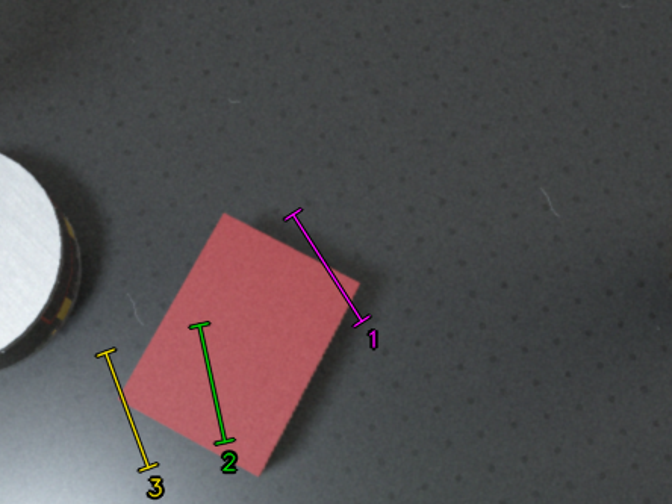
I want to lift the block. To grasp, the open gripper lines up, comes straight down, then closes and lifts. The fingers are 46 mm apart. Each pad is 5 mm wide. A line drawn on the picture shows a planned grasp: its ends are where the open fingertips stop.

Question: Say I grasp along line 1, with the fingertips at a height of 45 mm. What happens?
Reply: The fingers miss it, and close on air.
